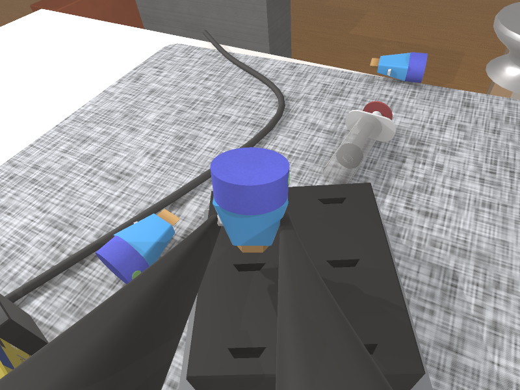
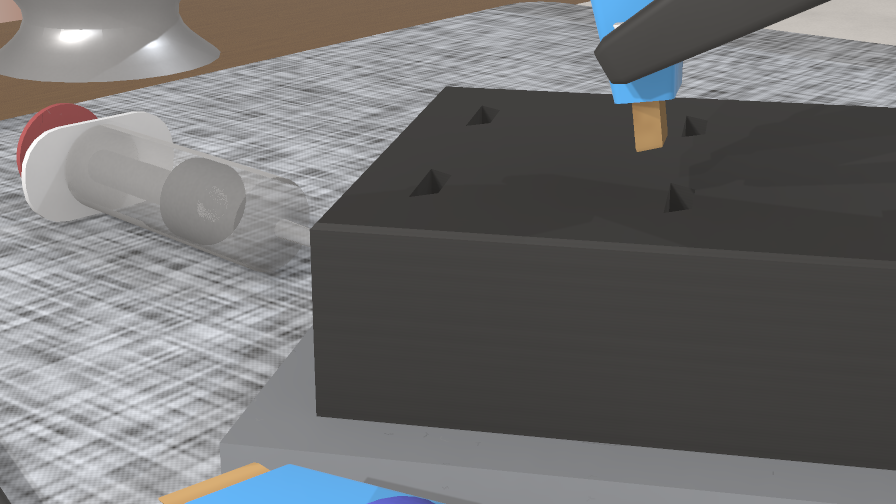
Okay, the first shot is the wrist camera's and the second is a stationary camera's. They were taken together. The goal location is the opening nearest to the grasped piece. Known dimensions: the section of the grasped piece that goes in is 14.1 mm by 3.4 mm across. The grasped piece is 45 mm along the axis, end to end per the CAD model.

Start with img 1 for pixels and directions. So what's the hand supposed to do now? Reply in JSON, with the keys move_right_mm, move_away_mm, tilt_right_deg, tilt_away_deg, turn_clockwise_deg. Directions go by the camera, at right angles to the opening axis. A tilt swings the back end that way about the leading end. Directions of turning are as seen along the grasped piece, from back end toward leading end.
{"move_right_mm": -3.0, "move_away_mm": -3.8, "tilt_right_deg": -6, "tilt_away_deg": -7, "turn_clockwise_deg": -1}
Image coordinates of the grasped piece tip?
(252, 249)
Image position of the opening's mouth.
(249, 267)
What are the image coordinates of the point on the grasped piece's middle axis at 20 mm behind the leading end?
(251, 216)
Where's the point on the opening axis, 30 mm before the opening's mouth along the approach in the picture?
(240, 226)
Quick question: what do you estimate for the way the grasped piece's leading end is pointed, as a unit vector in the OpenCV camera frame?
[0.00, 0.76, 0.65]
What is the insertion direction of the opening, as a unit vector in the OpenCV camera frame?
[0.08, 0.67, 0.74]
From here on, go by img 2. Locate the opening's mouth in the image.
(680, 198)
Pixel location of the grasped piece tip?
(653, 142)
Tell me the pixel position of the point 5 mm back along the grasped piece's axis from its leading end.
(650, 107)
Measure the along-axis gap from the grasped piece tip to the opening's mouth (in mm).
7
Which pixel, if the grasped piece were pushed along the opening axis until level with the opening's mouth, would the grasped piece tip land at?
(650, 191)
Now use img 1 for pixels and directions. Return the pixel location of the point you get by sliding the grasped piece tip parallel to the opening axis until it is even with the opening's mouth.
(254, 258)
